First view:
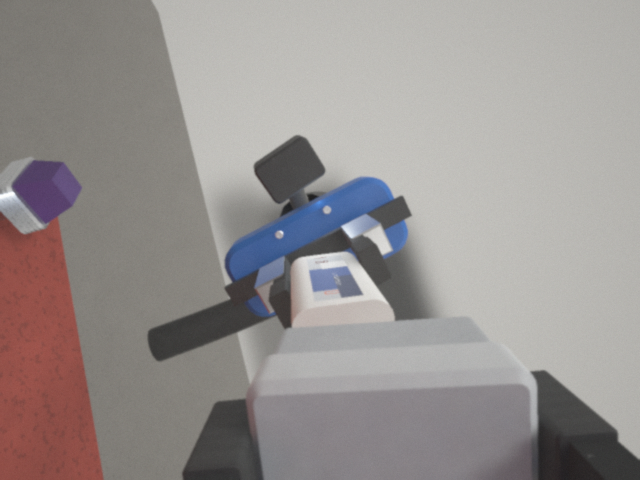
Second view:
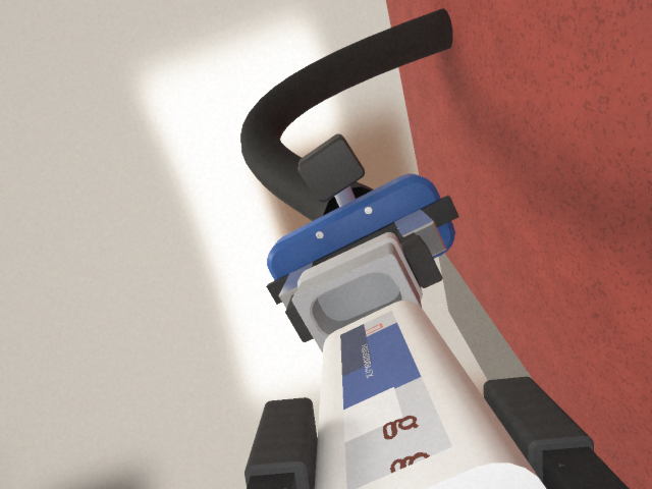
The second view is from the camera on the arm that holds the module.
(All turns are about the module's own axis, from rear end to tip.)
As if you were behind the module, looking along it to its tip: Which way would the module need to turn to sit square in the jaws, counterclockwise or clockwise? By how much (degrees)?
Clockwise, 21 degrees
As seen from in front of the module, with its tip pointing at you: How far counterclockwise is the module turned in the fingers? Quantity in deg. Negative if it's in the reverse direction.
-21
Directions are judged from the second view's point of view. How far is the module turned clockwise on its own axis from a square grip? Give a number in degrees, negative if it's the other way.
-21
